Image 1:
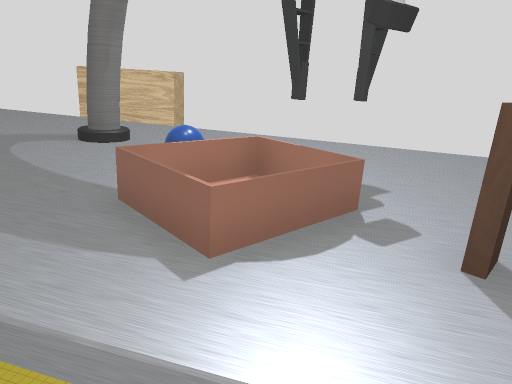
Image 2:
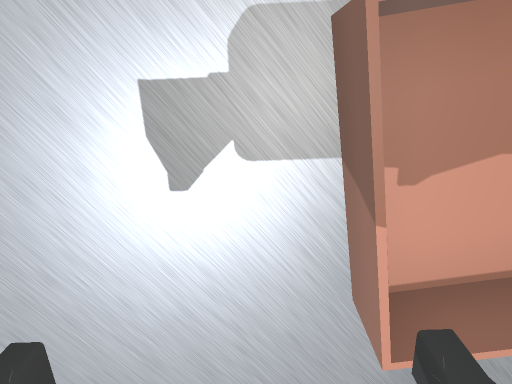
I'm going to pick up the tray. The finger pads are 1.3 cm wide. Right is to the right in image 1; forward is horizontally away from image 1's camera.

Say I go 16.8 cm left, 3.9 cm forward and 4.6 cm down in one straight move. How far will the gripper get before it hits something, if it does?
All the way
